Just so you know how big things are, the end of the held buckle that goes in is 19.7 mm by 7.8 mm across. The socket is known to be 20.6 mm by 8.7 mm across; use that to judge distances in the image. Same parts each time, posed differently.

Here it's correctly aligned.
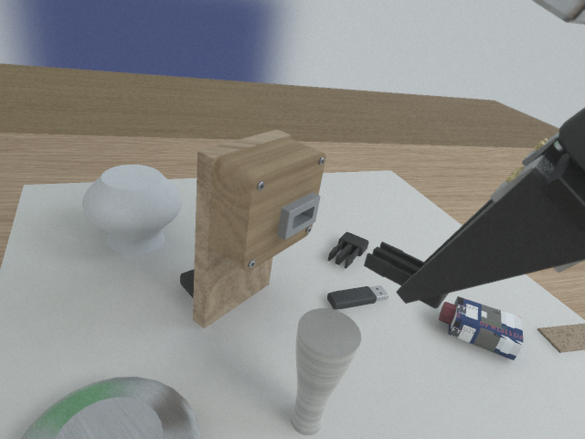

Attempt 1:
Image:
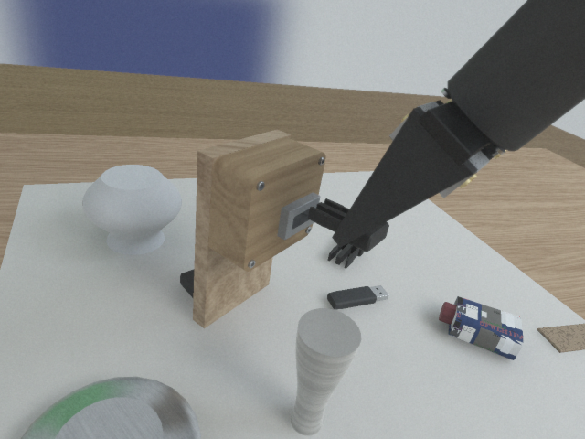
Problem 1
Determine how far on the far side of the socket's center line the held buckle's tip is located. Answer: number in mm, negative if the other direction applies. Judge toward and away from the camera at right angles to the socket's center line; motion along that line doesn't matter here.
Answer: 5

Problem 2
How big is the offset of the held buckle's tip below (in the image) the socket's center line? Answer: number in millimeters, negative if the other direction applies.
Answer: -9

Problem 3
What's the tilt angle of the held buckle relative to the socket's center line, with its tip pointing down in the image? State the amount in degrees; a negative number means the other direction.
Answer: 1
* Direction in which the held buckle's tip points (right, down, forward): [-0.78, -0.40, 0.48]

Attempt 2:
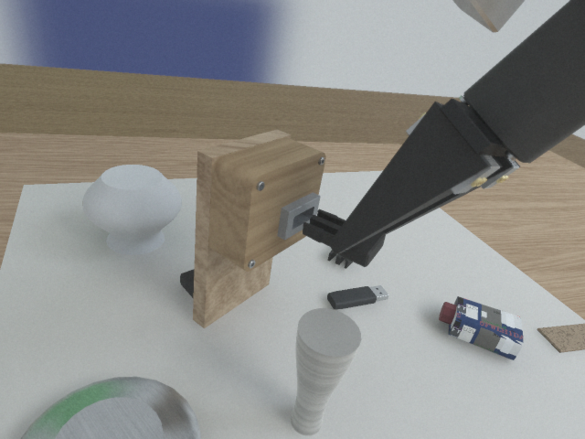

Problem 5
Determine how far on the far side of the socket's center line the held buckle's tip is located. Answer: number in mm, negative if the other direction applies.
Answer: 0

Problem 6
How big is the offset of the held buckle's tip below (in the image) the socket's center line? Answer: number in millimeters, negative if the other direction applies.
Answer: 0

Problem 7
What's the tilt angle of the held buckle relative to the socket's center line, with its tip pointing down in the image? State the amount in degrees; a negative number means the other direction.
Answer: 3
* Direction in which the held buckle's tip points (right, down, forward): [-0.83, -0.38, 0.41]

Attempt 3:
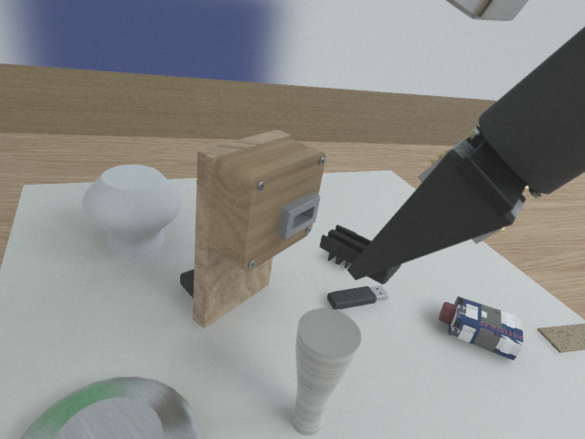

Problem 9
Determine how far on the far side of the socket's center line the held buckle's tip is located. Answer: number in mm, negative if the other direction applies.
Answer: 2

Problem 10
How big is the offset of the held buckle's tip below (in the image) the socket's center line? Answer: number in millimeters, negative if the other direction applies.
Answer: 3

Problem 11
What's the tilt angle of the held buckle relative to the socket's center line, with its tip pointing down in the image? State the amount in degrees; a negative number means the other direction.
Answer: 1
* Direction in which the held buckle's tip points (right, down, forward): [-0.80, -0.41, 0.44]
